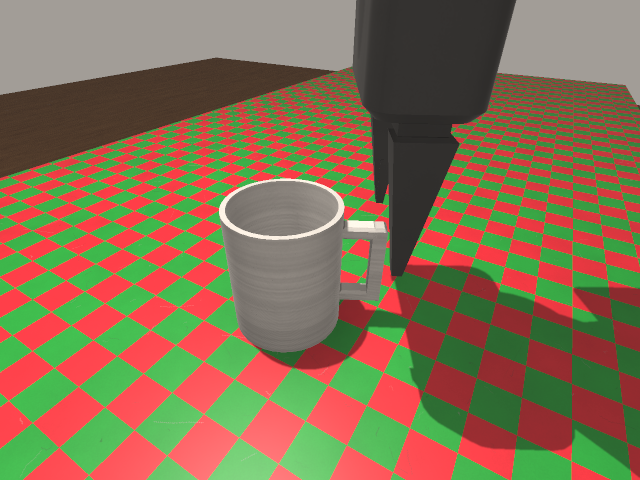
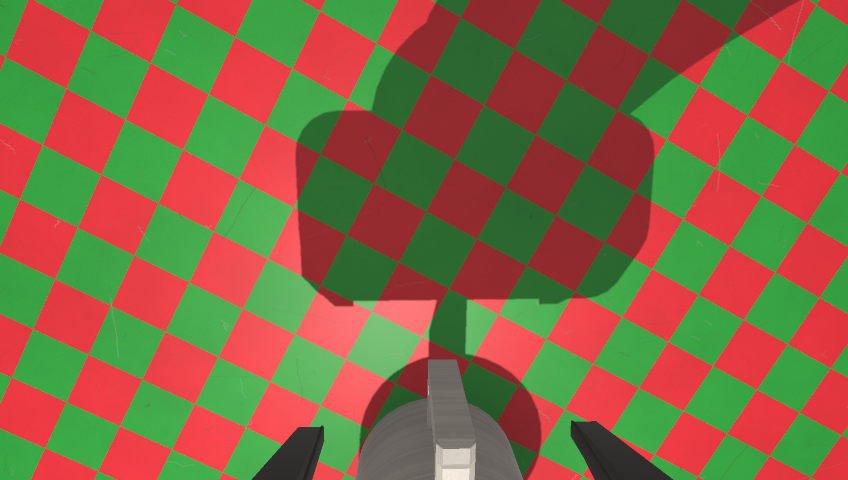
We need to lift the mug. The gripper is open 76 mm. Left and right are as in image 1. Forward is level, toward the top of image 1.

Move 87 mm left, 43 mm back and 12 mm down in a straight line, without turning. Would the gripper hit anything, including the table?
Yes
